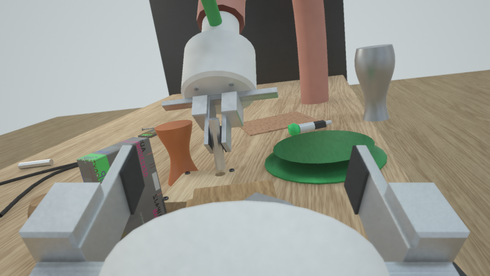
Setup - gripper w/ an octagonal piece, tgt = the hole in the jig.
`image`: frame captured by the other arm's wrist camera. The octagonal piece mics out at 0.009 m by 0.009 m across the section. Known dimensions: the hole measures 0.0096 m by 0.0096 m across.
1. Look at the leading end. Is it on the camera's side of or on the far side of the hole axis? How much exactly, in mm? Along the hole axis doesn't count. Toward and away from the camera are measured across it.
Unclear from this view: somewhere between 0.0 mm and 11.0 mm to the far side. A closer look or another angle would help.
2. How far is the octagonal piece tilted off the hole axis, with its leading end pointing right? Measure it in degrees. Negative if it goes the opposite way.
-1
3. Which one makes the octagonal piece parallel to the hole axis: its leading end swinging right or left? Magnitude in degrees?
1° right
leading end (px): (220, 168)
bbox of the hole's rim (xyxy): [215, 172, 225, 176]
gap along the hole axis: 4.3 mm
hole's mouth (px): (220, 174)
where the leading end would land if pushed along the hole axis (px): (221, 172)
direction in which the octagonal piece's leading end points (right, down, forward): [0.12, 0.95, 0.29]
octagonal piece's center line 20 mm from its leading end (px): (217, 147)
